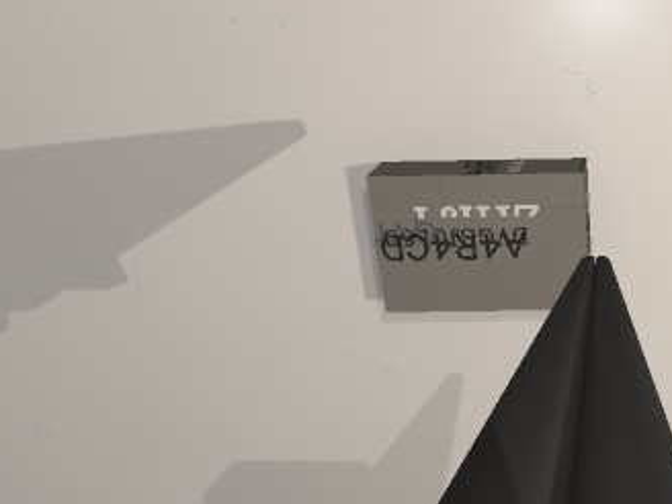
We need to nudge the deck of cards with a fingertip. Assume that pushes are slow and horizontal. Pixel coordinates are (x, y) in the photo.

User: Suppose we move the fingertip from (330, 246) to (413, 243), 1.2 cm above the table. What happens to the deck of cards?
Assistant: It slides along with almost no turn.
